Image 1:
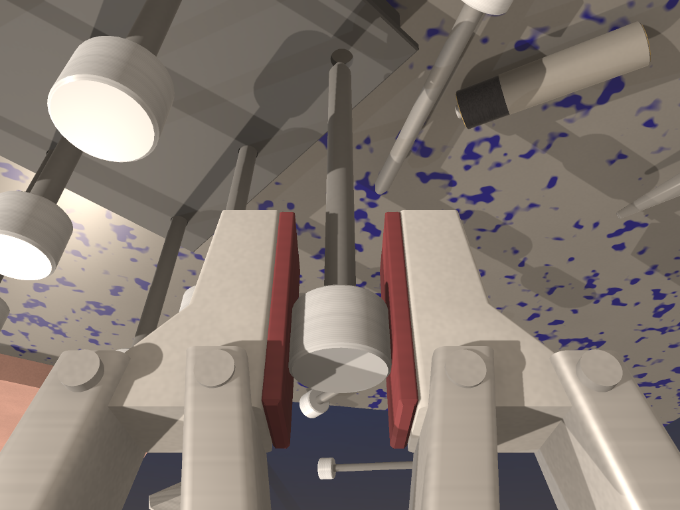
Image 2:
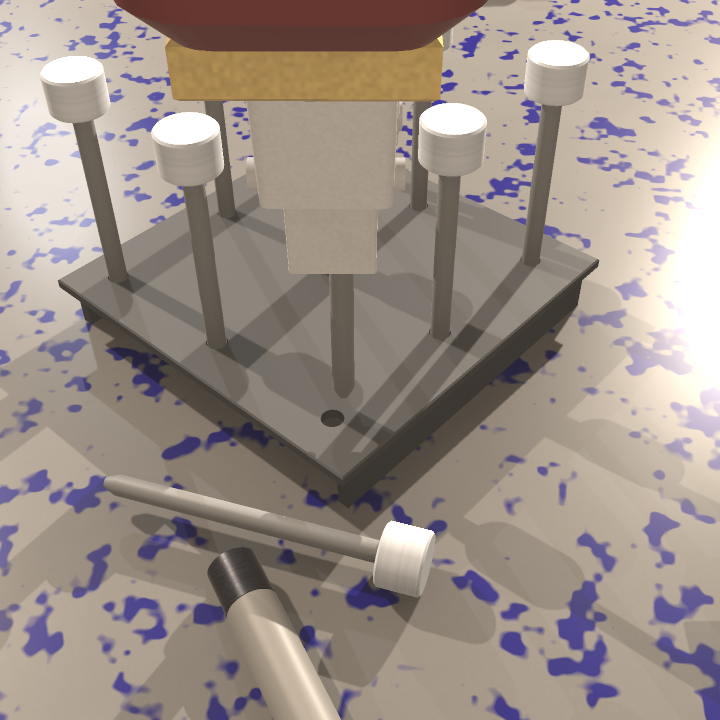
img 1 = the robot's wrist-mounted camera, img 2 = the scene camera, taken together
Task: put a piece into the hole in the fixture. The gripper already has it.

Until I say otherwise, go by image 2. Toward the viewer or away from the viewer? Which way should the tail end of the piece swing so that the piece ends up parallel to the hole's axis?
away
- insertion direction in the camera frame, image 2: [0.01, 0.73, 0.69]
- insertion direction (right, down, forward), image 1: [0.04, -0.78, 0.63]
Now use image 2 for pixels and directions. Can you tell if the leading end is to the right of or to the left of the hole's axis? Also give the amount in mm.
3 mm right
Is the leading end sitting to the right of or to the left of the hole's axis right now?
right
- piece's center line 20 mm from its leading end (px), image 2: (342, 326)
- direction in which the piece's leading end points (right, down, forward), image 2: [0.00, 0.70, 0.71]
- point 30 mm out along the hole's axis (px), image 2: (328, 314)
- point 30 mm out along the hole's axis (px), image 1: (336, 145)
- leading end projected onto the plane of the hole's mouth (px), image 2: (344, 417)
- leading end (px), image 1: (340, 67)
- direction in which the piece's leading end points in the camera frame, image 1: [0.00, -0.77, 0.64]
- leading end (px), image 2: (343, 394)
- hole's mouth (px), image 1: (342, 59)
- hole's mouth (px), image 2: (332, 418)
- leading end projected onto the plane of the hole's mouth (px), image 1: (341, 48)
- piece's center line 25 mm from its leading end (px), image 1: (340, 141)
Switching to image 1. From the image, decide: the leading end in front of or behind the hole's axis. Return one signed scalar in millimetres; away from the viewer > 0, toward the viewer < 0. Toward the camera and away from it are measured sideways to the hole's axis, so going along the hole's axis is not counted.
-3
